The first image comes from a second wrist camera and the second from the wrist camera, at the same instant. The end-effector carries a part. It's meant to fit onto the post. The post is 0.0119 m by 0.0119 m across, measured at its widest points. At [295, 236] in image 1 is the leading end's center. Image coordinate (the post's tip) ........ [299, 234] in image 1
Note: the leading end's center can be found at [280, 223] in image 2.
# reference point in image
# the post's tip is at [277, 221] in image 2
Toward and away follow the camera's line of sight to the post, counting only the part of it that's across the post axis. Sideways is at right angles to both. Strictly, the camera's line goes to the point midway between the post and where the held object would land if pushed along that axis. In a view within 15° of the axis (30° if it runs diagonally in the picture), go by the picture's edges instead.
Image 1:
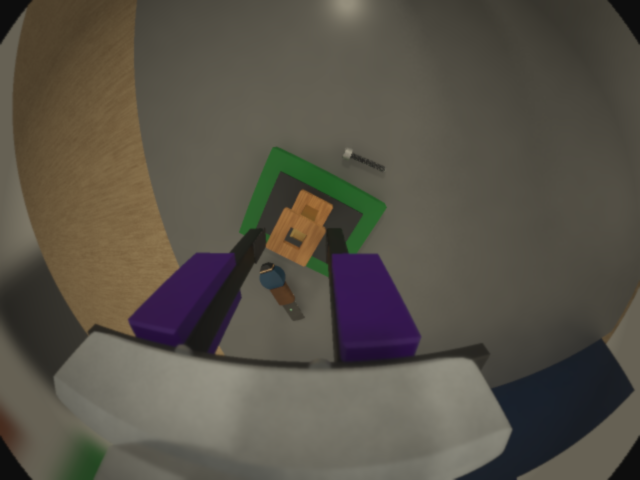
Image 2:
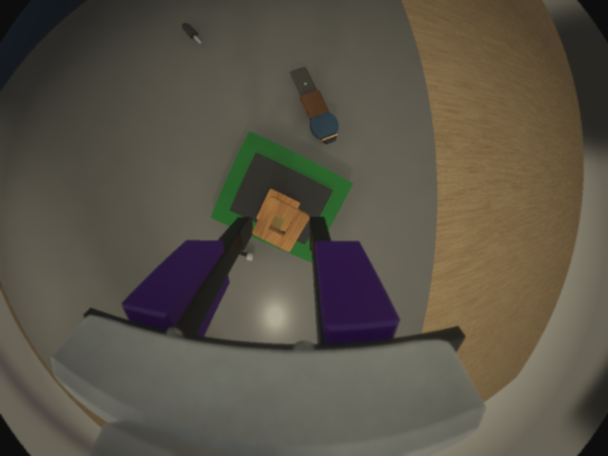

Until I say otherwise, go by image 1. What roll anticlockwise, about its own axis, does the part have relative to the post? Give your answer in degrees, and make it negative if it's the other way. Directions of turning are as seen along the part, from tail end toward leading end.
-2

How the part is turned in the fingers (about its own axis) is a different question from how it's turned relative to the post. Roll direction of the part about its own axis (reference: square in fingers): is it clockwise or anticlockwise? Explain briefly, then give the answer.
Across its leading end, its midline runs from [275, 226] to [315, 246]
Square in the fingers, that would run from [273, 236] to [318, 236]
So it's rolled about 29° clockwise
Answer: clockwise

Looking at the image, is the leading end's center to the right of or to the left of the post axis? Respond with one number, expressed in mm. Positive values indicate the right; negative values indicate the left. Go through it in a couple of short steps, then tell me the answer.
Leading end at [295, 236], post at [299, 234]
Gap along the axis ≈ 3.9 mm
Pushed straight on, it lands at [296, 234]
Its miss has a component of 3.1 px to the left
Scale that way ≈ 1.41 px/mm
Offset = 3.1 / 1.41 = 2.2 mm
Answer: -2.2

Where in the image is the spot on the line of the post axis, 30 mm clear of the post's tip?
[290, 255]

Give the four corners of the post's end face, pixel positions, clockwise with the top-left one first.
[297, 227], [307, 232], [302, 241], [292, 236]

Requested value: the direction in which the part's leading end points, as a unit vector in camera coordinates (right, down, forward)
[0.00, -0.35, 0.94]

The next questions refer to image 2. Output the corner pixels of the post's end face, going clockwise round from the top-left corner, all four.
[274, 214], [284, 219], [280, 228], [270, 224]

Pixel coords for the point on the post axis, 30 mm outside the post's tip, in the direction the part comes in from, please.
[276, 233]

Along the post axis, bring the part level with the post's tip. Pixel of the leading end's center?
[280, 222]

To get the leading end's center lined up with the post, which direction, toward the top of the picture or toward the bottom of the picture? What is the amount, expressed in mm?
0.2 mm up
